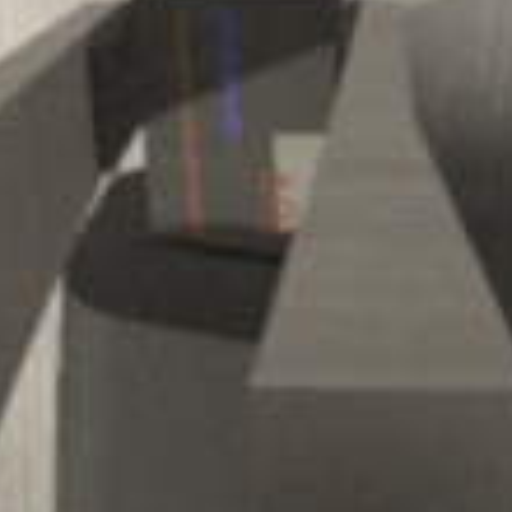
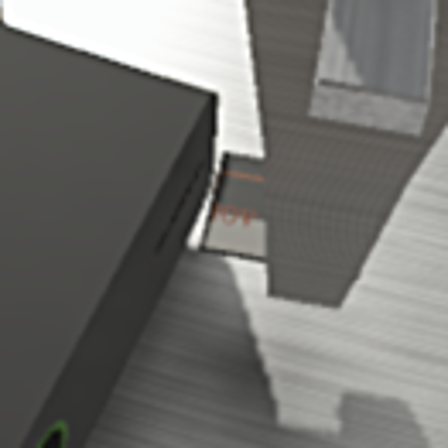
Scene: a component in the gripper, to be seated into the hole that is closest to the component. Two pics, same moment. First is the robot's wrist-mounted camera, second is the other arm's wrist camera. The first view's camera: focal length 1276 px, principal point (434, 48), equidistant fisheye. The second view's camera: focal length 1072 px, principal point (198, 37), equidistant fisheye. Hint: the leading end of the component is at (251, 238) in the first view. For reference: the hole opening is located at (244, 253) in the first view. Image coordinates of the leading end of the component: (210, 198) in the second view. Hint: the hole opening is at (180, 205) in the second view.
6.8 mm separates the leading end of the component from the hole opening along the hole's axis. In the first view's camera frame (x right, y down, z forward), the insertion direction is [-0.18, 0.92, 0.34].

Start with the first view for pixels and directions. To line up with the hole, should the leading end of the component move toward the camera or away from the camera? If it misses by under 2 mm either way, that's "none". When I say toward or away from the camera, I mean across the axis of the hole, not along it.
Away
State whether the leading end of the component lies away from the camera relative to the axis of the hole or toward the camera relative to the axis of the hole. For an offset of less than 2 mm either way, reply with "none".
Toward
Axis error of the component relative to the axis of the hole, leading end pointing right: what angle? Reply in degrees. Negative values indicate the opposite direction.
+10.5
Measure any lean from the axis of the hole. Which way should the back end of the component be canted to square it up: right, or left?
It should be canted right.
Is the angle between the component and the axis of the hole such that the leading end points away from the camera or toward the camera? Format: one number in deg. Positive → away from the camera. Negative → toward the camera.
-1.7
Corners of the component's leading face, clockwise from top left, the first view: (155, 232), (350, 235), (349, 243), (152, 240)
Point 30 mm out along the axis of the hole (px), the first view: (276, 37)
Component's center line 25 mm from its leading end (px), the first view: (239, 42)
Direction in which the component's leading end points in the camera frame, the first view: [0.00, 0.95, 0.33]
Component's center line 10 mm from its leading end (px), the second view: (259, 208)
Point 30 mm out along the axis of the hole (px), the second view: (316, 252)
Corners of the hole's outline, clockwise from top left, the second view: (202, 159), (202, 166), (157, 254), (157, 247)
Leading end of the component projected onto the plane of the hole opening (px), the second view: (179, 188)
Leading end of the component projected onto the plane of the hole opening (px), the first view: (244, 285)
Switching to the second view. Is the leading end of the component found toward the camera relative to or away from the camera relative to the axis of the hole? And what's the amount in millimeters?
Toward, 7 mm
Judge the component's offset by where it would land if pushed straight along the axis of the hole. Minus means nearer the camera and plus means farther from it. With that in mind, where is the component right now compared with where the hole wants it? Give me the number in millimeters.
-7 mm
